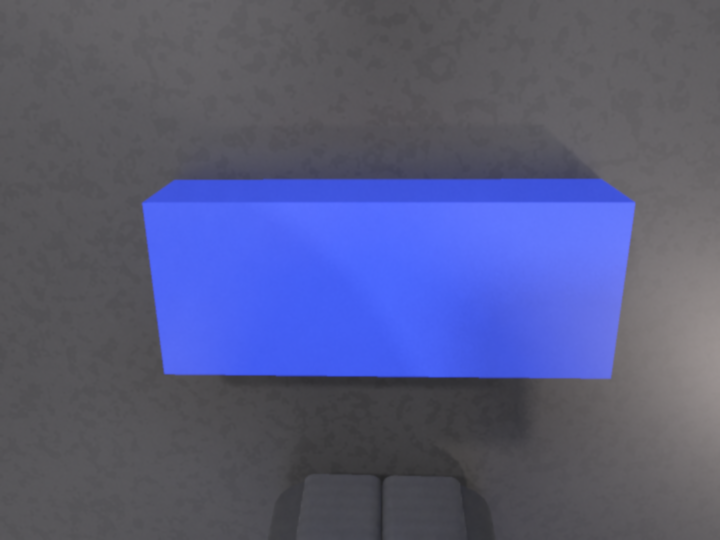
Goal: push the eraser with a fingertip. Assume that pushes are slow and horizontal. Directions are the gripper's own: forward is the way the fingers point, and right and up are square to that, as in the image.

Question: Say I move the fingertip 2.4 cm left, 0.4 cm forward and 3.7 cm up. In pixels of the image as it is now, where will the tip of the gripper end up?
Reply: [202, 295]

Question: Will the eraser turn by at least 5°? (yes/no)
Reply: yes
